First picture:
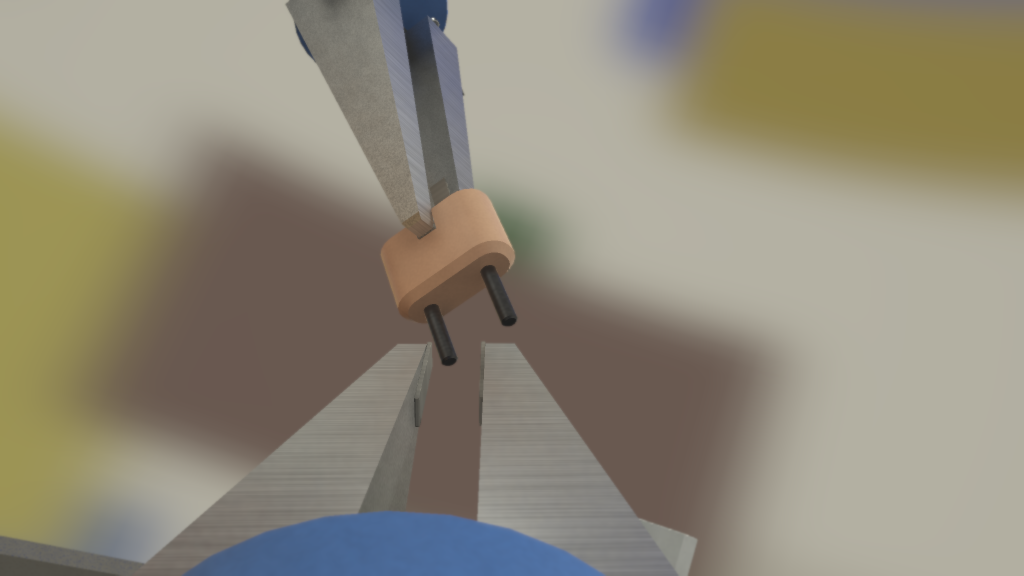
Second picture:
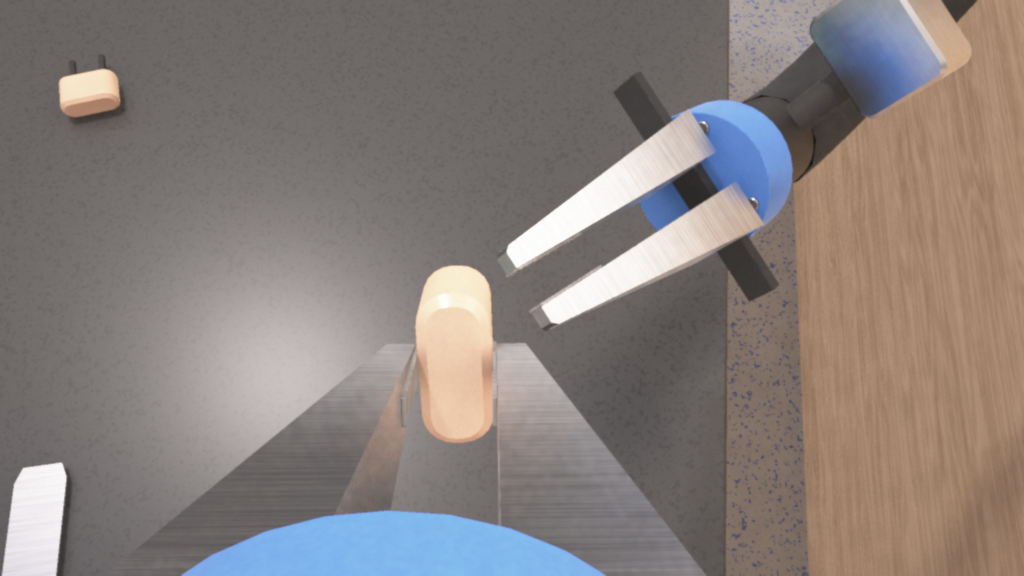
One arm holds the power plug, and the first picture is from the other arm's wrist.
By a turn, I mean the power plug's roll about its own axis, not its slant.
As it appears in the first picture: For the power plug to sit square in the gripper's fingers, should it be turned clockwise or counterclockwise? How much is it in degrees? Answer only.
counterclockwise, 2 degrees
